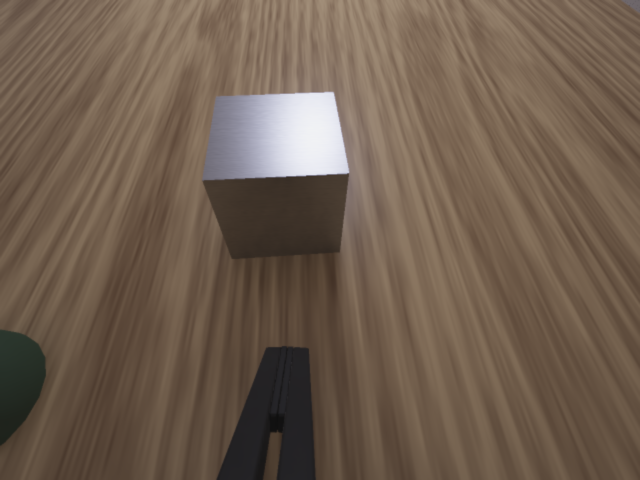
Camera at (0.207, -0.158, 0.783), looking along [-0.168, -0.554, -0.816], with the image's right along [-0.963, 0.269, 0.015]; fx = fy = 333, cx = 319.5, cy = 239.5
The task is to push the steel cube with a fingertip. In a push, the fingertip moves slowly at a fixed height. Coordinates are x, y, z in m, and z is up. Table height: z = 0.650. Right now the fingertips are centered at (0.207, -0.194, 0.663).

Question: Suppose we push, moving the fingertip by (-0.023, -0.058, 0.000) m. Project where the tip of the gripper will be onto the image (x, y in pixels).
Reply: (308, 217)

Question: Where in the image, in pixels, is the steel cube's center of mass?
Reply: (281, 178)

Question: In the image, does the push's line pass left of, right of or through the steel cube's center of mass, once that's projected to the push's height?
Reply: Right of it

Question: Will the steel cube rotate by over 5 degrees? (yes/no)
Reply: yes

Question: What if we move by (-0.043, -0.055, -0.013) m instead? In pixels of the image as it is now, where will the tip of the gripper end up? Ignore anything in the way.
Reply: (349, 229)

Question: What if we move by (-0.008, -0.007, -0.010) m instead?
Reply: (305, 337)

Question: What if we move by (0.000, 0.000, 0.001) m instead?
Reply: (287, 352)
